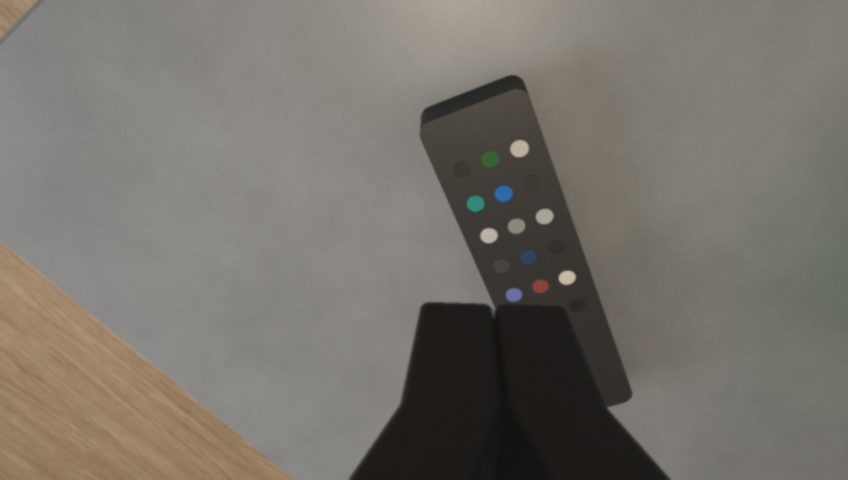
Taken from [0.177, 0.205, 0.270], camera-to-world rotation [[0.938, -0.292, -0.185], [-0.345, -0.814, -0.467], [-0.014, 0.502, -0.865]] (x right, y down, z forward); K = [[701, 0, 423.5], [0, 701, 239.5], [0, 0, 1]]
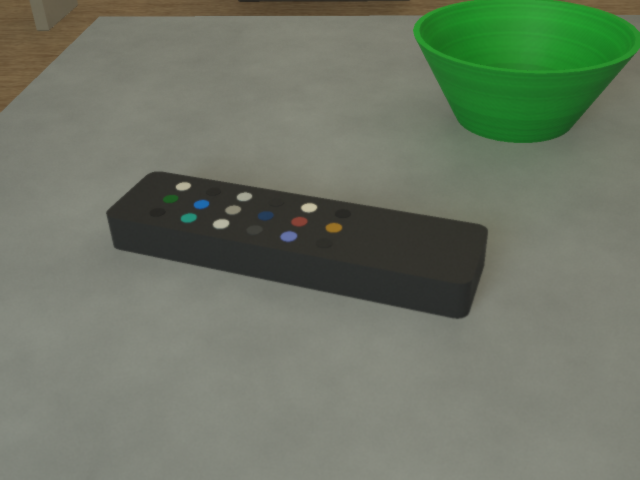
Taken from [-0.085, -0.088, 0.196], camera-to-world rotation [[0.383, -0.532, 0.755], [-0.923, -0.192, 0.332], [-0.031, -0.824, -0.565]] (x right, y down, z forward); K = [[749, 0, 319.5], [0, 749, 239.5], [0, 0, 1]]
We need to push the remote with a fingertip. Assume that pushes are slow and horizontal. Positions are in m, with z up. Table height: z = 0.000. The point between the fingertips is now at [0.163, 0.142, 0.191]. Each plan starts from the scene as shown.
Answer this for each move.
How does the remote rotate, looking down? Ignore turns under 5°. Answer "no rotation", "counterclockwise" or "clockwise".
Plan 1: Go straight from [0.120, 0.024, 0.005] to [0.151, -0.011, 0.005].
counterclockwise
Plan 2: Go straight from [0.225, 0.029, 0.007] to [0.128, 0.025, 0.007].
clockwise
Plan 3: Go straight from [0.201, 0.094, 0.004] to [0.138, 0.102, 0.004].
counterclockwise
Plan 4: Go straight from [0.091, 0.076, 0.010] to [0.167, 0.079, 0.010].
clockwise
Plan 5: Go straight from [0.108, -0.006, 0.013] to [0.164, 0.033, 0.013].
counterclockwise
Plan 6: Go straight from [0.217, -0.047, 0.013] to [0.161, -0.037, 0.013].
clockwise
